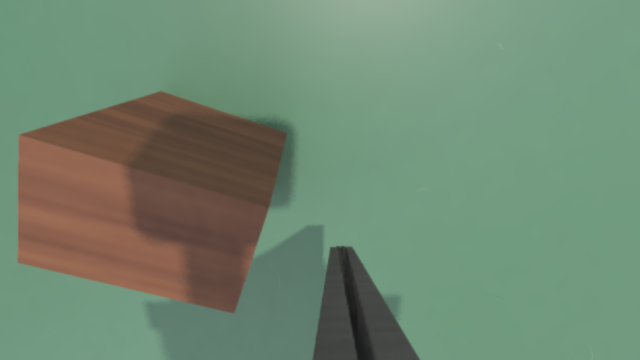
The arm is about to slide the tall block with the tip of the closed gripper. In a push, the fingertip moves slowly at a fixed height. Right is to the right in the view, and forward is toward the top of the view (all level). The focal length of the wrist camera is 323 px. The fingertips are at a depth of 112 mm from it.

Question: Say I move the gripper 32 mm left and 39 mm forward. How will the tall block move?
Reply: It slides, and turns counterclockwise by about 25° (seen from above).

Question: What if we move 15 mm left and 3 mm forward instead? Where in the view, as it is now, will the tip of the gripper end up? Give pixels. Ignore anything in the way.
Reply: (296, 254)

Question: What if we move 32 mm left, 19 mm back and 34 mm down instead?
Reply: (263, 252)
